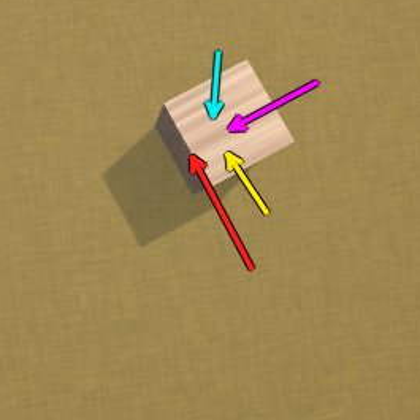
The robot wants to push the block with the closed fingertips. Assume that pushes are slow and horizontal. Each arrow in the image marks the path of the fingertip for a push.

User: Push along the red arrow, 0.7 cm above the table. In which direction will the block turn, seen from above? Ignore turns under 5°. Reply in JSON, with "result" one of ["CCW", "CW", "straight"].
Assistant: {"result": "CW"}
